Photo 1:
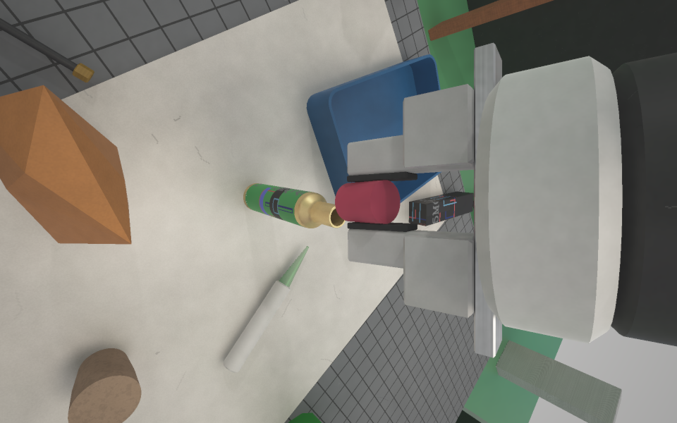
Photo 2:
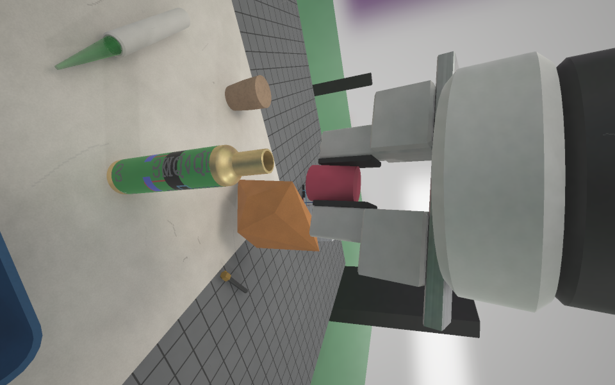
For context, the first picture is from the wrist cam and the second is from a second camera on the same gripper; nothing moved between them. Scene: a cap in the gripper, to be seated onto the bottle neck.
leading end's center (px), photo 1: (349, 202)
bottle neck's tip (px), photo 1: (338, 216)
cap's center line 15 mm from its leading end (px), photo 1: (374, 202)
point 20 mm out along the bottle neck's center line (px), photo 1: (365, 223)
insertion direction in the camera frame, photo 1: [-0.64, -0.13, 0.76]
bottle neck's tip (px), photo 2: (268, 161)
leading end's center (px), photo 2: (312, 182)
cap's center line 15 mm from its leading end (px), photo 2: (343, 184)
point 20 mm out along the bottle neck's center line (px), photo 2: (308, 156)
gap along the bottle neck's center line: 18.3 mm
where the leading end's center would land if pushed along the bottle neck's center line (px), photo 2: (276, 185)
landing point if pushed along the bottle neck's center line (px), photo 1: (324, 197)
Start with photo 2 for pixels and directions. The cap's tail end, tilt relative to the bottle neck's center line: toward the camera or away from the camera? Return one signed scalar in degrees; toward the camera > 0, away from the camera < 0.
+1
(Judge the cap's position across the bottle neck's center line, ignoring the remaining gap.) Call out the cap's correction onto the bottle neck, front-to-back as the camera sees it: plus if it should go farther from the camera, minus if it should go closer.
-6.0 mm
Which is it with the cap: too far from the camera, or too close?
Too far from the camera, 6.0 mm.
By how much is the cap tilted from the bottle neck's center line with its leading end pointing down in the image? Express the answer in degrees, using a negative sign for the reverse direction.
-7
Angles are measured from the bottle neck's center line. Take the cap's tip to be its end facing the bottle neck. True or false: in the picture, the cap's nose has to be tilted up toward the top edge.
False
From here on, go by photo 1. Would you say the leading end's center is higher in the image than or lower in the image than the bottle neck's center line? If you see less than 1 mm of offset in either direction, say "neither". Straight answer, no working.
higher
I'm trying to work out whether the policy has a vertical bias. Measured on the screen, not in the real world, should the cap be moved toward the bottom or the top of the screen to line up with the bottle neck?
Bottom
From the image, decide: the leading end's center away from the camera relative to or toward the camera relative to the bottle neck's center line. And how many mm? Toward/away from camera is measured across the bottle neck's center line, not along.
10.9 mm toward
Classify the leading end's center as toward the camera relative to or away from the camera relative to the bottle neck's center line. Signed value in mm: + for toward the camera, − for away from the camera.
+10.9
